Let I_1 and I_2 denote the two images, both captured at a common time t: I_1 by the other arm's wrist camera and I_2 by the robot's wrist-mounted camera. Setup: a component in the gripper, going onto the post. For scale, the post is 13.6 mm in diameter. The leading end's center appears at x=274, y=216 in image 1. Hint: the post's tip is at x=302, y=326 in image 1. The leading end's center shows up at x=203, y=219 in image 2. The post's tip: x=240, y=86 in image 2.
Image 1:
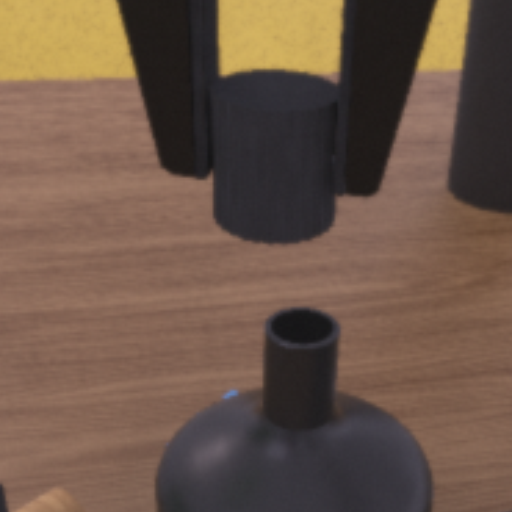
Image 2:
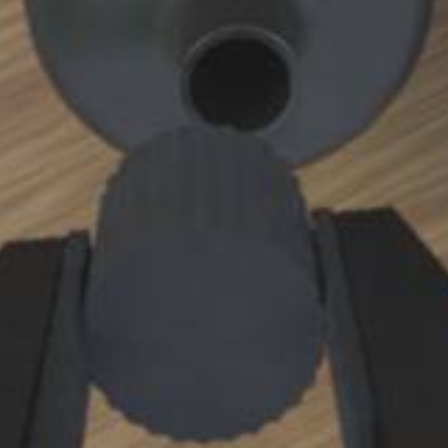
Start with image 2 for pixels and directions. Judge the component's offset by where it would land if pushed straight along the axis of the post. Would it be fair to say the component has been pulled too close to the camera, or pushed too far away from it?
pushed

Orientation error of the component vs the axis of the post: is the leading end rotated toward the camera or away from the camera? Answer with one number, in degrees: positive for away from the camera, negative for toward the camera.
0

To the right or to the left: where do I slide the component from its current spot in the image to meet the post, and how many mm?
To the right, 4.4 mm

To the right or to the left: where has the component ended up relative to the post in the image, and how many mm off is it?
To the left, 4.4 mm
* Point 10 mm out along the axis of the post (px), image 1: x=304, y=277
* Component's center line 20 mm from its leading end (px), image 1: x=277, y=94
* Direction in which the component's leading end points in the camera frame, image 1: [-0.06, 0.84, 0.54]
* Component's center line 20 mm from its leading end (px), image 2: x=205, y=332
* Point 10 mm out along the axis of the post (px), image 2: x=243, y=121
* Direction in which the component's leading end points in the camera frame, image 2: [-0.08, -0.31, 0.95]
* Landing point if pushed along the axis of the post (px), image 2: x=201, y=125
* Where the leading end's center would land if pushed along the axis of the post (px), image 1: x=272, y=335
